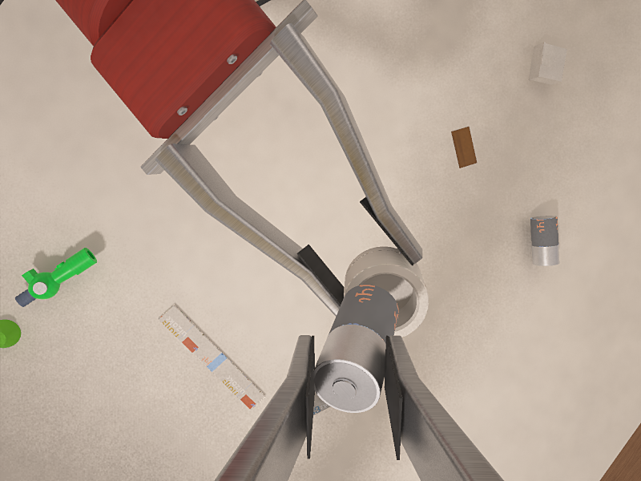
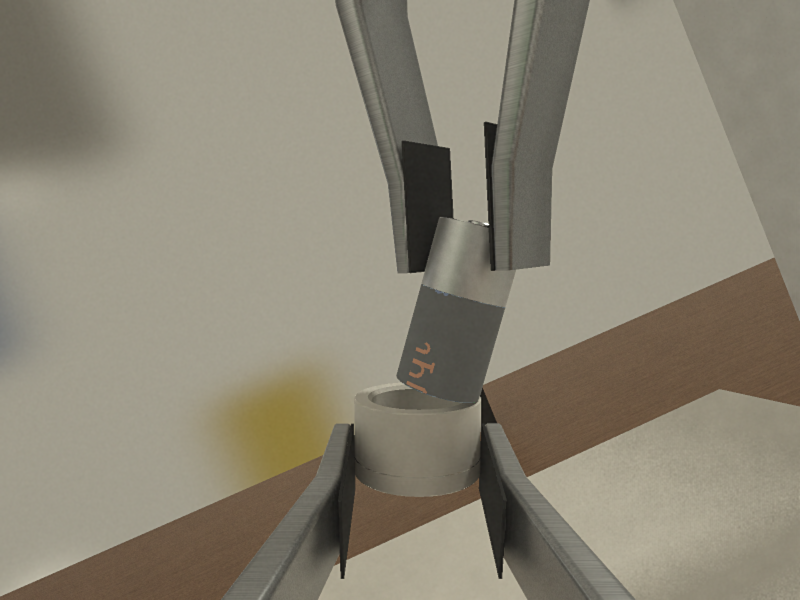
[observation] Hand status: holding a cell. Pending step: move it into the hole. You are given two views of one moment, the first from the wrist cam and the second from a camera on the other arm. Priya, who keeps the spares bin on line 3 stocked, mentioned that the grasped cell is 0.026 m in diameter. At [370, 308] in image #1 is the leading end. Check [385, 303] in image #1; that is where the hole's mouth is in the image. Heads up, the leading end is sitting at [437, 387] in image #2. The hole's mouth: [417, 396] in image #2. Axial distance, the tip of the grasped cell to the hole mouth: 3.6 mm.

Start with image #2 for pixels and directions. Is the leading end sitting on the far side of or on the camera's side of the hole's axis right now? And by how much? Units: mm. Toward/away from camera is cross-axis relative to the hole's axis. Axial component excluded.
Camera's side, 4 mm

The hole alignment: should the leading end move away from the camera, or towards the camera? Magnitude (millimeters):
Away, 4 mm

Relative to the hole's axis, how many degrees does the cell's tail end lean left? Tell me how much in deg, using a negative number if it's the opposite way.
-15.0

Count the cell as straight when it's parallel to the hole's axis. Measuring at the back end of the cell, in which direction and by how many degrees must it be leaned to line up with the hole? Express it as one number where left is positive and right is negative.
+15.0°

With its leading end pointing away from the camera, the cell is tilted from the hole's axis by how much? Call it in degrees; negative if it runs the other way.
0.1

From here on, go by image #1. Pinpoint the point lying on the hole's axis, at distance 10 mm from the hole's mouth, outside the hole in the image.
[387, 313]

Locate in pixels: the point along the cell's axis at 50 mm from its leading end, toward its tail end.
[344, 387]

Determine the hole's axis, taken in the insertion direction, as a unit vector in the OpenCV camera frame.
[0.08, -0.32, 0.94]

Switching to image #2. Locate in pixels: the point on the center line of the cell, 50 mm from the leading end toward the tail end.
[481, 227]

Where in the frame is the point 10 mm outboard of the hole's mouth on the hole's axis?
[417, 364]

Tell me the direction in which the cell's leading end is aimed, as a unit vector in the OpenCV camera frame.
[-0.26, 0.96, 0.10]

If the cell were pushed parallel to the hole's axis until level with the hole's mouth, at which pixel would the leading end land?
[437, 399]

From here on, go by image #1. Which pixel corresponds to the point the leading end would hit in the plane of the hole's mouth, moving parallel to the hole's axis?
[370, 304]
